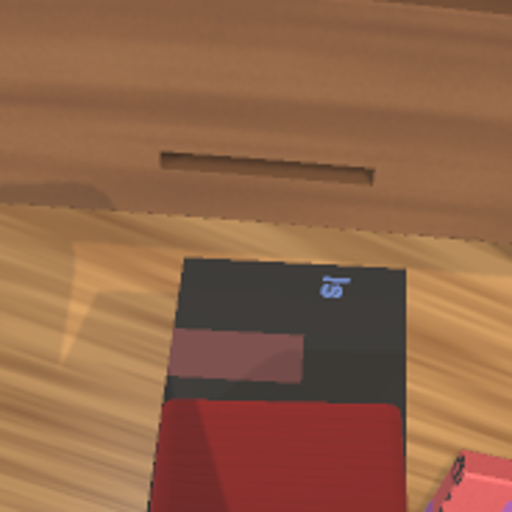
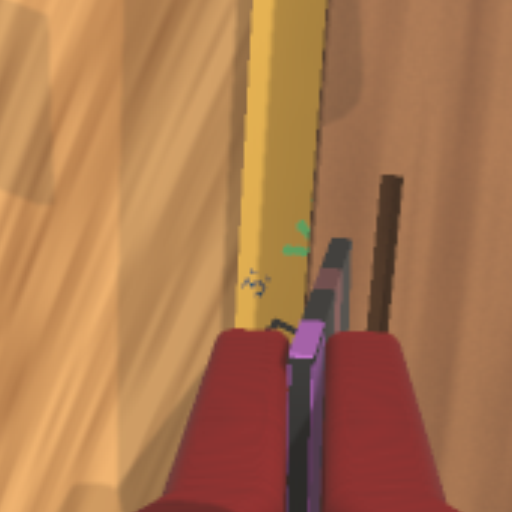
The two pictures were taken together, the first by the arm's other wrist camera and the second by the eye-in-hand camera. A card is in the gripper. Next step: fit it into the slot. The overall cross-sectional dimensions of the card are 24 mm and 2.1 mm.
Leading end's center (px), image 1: (294, 267)
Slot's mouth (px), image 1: (266, 168)
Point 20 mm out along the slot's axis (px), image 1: (254, 288)
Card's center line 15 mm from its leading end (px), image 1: (286, 380)
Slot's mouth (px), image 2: (382, 278)
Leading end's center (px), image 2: (338, 345)
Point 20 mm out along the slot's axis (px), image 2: (391, 346)
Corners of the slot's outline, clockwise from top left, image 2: (381, 174), (403, 176), (383, 377), (362, 375)
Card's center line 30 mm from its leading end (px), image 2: (301, 476)
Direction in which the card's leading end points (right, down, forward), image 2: [0.12, -0.50, 0.86]
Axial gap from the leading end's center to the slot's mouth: 11.0 mm
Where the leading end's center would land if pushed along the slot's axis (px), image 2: (336, 308)
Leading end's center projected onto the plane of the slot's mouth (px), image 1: (298, 204)

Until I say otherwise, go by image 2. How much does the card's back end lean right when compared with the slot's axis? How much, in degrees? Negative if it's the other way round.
-6.8

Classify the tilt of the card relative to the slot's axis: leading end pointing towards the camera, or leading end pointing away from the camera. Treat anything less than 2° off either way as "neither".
neither

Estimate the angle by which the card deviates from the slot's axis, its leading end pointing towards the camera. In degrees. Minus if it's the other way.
-1.2

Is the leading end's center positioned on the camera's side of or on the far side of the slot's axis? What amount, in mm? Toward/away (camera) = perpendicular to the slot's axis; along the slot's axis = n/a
Far side, 3.1 mm

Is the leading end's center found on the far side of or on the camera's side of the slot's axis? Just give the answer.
Far side
